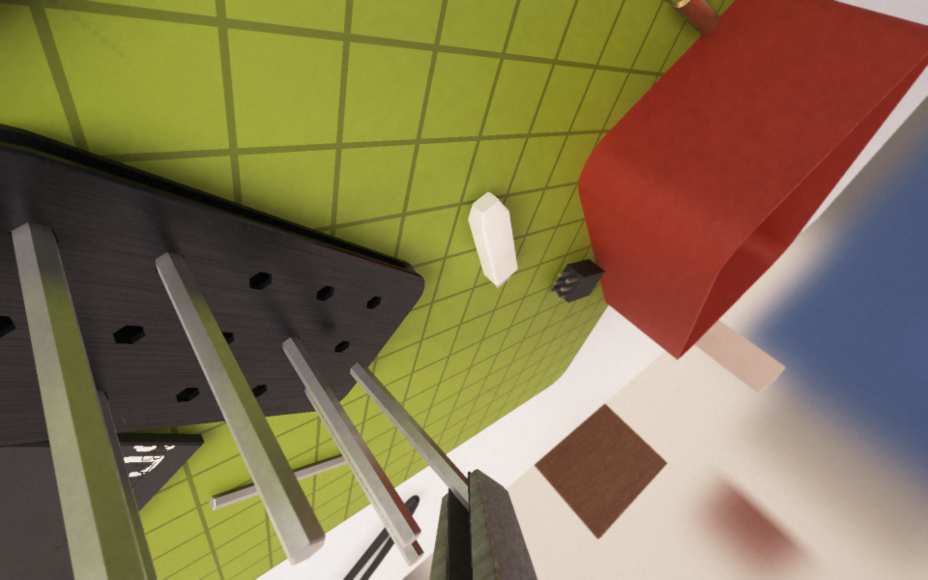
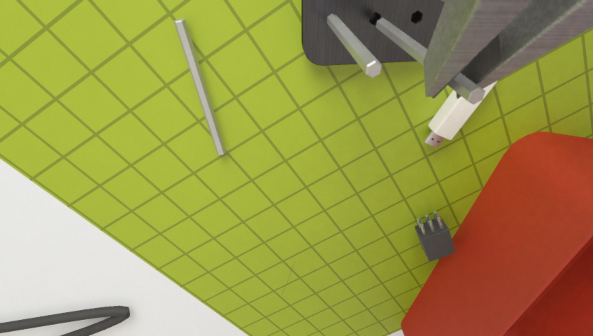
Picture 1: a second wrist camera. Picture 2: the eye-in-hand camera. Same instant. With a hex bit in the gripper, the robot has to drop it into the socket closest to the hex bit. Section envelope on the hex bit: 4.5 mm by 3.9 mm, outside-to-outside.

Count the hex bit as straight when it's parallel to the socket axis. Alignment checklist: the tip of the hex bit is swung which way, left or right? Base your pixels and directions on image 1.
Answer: left

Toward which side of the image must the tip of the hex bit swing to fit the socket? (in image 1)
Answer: Right

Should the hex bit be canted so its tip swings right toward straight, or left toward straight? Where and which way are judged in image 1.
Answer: Right
